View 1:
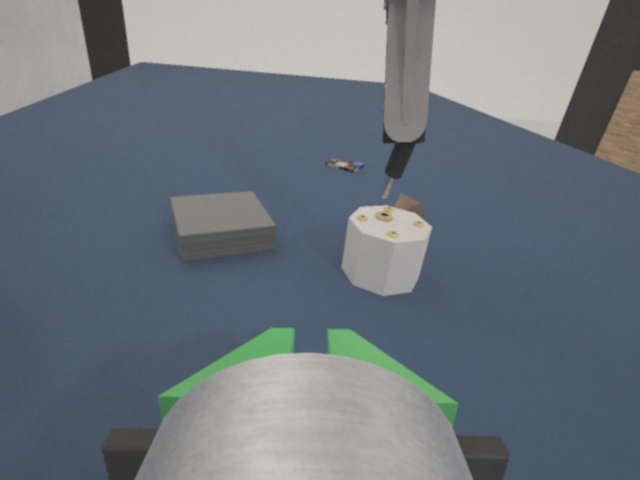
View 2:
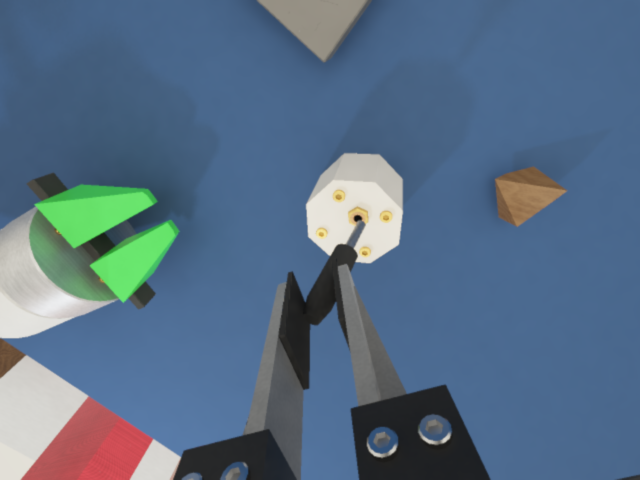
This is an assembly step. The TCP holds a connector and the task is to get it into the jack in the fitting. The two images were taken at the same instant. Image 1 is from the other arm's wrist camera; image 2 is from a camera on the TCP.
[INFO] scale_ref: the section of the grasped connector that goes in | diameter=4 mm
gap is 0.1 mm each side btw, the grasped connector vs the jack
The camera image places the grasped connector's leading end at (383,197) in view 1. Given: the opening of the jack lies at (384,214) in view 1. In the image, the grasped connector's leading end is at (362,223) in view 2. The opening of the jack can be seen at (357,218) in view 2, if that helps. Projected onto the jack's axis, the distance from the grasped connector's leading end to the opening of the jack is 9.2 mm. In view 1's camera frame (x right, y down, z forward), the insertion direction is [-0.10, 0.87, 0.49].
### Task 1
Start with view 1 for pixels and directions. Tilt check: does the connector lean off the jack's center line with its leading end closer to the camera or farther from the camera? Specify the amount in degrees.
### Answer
Farther, 17°

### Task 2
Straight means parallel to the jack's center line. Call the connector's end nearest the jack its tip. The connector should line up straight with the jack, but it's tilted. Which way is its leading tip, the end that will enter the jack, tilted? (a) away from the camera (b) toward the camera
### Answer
a

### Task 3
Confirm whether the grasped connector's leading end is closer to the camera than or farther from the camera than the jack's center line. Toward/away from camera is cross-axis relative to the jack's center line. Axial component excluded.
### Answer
Farther

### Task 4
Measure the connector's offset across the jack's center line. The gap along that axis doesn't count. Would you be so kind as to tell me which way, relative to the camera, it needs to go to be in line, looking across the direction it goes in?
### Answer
Toward the camera

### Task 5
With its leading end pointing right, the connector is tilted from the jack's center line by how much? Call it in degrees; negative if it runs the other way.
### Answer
-9

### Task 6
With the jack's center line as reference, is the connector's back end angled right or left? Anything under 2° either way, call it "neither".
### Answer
Right

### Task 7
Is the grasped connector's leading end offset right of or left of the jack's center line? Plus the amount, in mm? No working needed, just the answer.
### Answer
Left, 2.7 mm

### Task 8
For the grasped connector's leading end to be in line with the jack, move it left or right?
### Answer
Right
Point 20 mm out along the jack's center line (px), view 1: (391,182)
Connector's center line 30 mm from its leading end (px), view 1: (400,154)
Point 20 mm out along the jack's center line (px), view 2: (352,243)
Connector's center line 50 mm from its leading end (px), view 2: (311,318)
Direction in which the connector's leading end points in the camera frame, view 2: [0.42, -0.69, 0.59]
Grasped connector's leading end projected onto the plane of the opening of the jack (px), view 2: (364,212)
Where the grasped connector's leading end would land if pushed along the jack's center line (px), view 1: (380,211)
